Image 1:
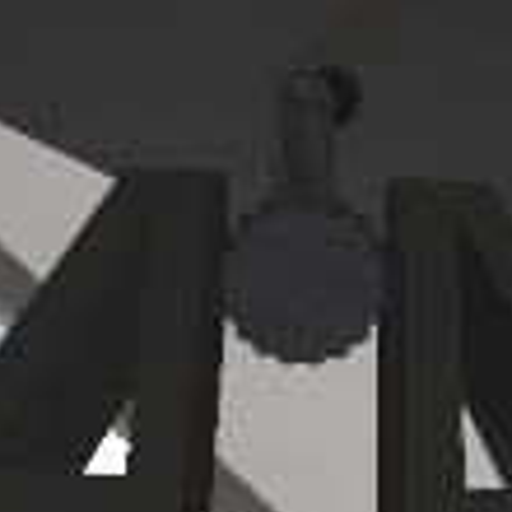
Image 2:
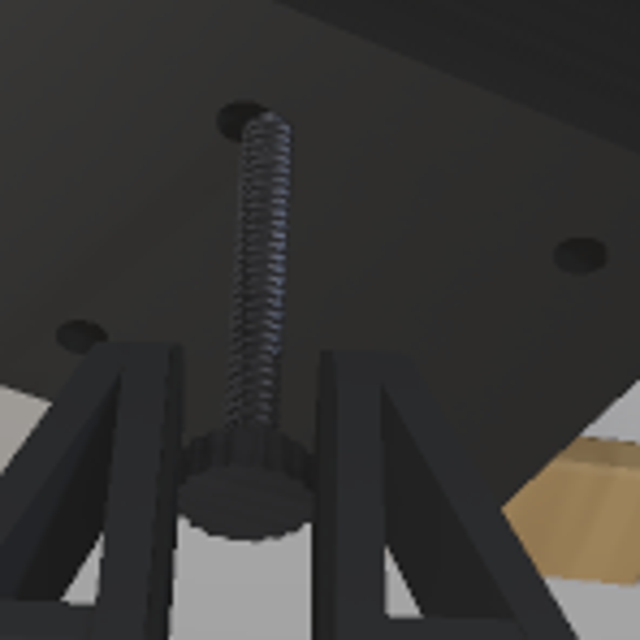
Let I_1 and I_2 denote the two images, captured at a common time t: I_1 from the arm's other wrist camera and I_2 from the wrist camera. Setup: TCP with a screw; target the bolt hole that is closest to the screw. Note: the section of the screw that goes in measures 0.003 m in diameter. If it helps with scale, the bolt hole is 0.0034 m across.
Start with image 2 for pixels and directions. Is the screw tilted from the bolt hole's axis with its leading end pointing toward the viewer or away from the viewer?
Toward
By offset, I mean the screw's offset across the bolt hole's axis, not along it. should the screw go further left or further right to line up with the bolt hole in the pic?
further left
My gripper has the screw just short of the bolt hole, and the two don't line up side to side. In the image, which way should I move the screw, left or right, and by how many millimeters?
Left, 1.3 mm
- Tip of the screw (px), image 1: [302, 95]
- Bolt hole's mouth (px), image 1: [328, 98]
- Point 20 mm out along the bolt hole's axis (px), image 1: [332, 265]
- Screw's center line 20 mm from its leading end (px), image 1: [303, 243]
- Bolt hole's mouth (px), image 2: [245, 122]
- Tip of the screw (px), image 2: [268, 128]
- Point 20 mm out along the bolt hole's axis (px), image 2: [225, 404]
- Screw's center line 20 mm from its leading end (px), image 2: [250, 421]
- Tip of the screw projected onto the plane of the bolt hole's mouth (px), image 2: [268, 125]
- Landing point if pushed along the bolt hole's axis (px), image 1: [302, 94]
